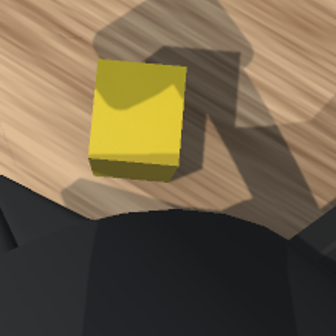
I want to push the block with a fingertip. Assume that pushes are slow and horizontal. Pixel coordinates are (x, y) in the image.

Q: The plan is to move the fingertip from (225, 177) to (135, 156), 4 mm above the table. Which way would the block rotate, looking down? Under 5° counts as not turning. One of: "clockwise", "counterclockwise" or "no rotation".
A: clockwise
